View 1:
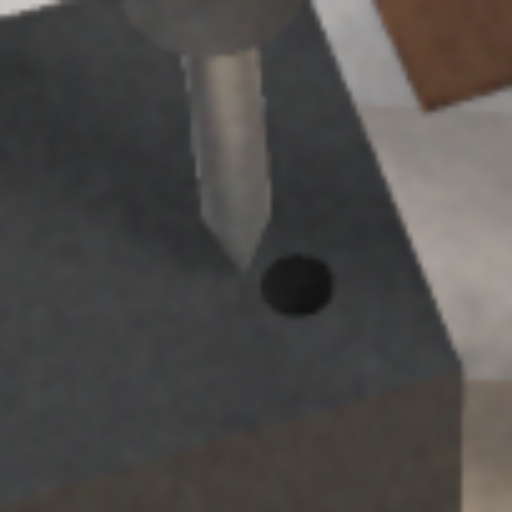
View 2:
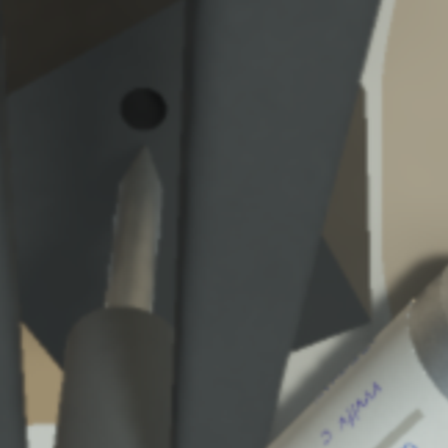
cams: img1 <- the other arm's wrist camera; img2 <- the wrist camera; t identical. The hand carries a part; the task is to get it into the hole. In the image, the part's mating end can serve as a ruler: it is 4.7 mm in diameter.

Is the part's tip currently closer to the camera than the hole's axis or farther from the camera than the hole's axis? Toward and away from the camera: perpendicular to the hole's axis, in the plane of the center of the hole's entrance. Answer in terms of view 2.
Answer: farther
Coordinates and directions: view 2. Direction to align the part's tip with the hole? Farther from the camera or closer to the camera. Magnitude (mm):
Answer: 4 mm closer
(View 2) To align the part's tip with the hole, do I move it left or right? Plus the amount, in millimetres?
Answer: 1 mm left
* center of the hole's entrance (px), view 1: (297, 285)
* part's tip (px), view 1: (242, 267)
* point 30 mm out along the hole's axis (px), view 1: (284, 16)
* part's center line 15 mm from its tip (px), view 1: (229, 136)
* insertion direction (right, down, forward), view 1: [-0.04, 0.56, 0.83]
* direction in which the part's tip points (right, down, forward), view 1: [-0.01, 0.56, 0.83]
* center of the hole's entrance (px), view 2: (143, 109)
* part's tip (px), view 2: (144, 148)
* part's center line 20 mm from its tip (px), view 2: (132, 274)
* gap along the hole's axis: 1 mm
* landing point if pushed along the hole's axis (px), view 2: (145, 140)
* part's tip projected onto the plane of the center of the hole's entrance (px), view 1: (243, 279)
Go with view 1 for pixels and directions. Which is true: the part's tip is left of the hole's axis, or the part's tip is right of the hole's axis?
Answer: left
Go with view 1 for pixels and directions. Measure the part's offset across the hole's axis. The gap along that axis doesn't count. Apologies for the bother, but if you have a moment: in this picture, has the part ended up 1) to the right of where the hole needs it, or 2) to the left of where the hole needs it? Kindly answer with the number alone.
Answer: 2
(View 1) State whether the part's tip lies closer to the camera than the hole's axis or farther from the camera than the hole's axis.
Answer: farther
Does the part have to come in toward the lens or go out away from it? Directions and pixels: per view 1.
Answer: in
